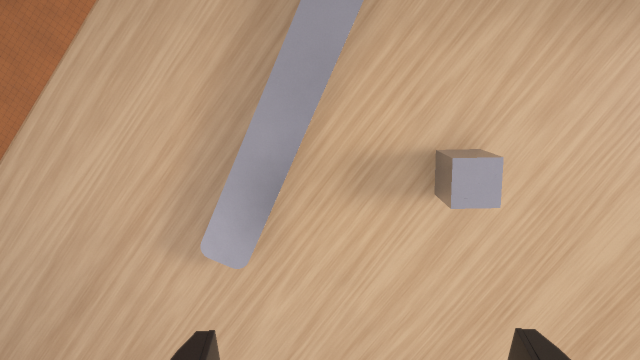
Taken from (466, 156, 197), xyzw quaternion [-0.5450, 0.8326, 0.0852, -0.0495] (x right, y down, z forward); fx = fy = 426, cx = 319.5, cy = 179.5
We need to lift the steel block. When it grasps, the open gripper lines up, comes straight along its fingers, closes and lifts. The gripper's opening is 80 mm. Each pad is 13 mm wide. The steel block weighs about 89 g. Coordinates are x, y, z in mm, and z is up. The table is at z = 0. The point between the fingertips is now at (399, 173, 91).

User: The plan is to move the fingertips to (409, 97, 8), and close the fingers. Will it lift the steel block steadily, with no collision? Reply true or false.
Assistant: true

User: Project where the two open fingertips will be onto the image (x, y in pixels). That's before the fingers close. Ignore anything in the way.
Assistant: (406, 160) and (587, 158)
